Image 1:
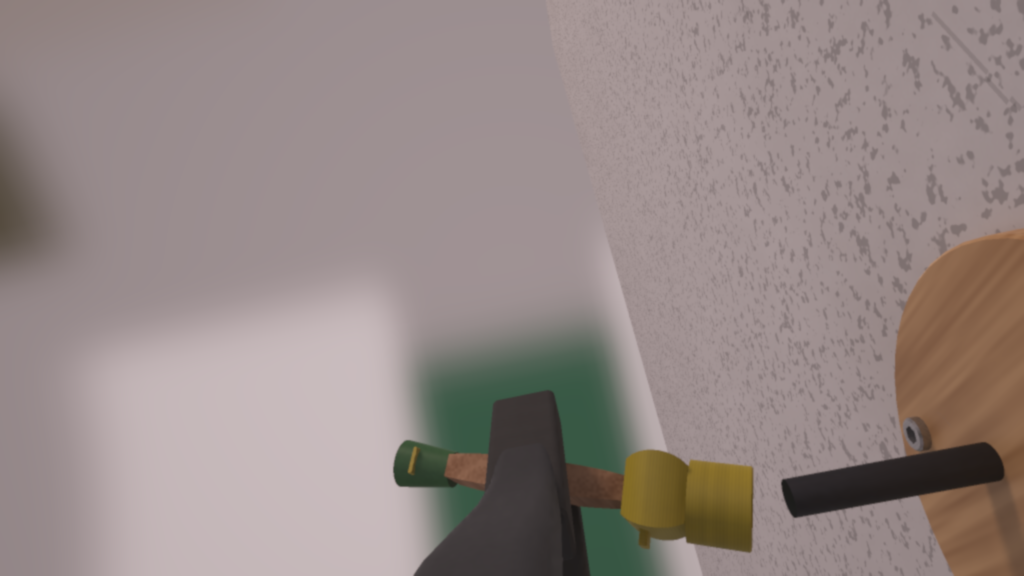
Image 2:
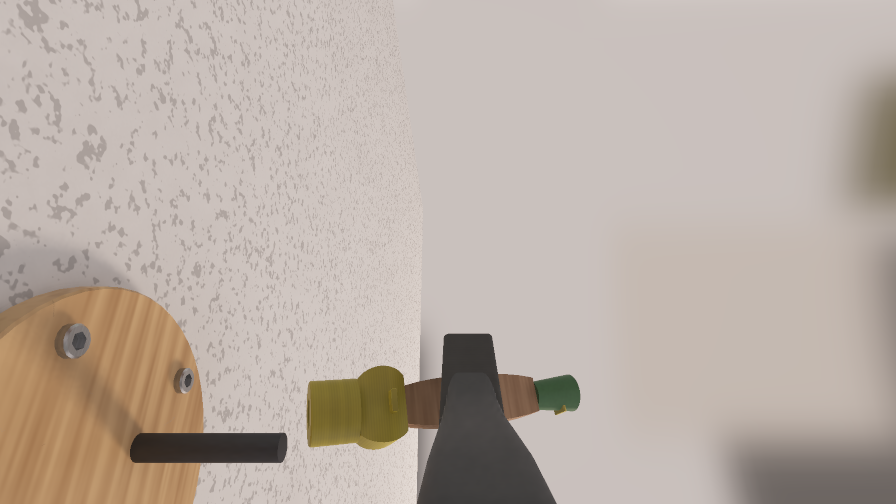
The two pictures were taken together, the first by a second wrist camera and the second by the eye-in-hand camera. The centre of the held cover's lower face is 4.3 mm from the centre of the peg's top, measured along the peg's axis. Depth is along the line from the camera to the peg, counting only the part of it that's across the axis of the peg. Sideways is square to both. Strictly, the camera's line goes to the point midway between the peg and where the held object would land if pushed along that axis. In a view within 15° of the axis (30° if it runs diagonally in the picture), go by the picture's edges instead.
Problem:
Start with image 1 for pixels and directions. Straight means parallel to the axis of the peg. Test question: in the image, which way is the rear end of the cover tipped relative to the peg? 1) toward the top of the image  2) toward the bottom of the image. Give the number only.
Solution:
1
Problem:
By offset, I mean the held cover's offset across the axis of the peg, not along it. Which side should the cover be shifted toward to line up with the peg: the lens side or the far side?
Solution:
the lens side
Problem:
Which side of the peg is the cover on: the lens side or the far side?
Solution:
the far side
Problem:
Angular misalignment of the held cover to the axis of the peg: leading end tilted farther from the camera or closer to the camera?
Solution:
closer
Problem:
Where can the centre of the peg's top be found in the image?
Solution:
(788, 498)
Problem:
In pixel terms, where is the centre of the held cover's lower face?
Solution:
(752, 509)
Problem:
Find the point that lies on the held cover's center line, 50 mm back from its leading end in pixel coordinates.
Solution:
(470, 471)
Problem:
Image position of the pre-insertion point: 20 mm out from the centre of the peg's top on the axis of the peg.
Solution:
(657, 522)
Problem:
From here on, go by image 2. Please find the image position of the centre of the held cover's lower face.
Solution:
(308, 413)
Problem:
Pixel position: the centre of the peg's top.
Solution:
(282, 447)
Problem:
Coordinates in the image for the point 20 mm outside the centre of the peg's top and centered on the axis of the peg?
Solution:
(380, 447)
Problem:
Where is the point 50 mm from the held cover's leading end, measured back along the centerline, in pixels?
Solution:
(520, 396)
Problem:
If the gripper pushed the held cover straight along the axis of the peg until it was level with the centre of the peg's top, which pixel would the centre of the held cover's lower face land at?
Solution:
(288, 413)
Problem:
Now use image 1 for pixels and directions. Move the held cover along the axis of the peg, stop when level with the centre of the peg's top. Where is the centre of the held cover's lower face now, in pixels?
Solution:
(779, 504)
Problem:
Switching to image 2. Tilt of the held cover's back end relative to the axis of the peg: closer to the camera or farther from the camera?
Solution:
farther
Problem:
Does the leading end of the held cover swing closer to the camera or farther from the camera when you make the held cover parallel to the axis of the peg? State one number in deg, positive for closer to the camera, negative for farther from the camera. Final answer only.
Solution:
-20
